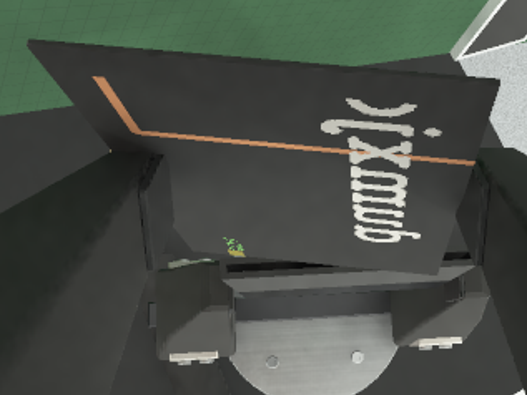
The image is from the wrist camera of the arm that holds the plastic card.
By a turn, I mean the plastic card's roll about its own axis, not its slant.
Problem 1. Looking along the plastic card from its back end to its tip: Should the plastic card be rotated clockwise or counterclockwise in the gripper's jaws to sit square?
Counterclockwise
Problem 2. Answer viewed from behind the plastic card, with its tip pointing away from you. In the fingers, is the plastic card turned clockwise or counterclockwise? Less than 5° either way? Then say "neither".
Clockwise
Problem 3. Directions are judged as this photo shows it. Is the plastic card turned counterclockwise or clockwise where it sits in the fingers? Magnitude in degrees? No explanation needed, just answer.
Clockwise, 8°
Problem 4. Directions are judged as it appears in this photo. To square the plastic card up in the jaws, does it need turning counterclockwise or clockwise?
Counterclockwise
